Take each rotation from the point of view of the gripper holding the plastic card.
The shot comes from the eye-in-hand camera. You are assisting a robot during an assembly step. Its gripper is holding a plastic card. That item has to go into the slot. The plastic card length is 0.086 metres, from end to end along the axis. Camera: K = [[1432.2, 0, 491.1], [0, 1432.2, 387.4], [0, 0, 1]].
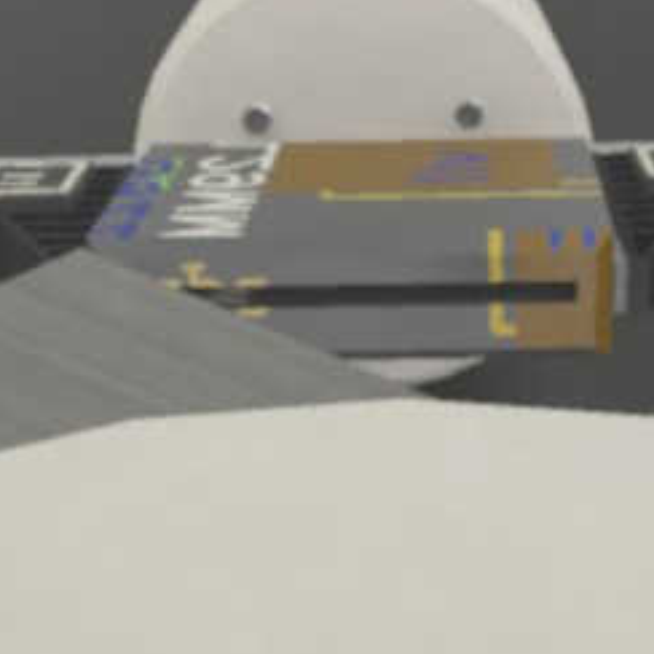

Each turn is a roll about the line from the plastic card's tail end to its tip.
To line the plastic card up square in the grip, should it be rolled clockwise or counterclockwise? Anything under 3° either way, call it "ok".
counterclockwise

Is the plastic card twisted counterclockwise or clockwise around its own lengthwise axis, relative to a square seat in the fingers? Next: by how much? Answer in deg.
clockwise, 25°
